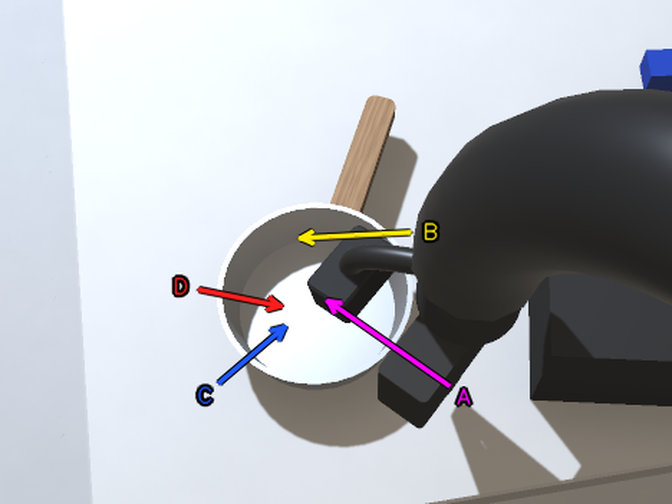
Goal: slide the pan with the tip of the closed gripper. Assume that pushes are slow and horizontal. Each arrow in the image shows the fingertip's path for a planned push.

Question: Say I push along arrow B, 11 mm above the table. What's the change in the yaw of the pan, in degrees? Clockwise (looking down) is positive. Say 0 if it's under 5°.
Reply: -36
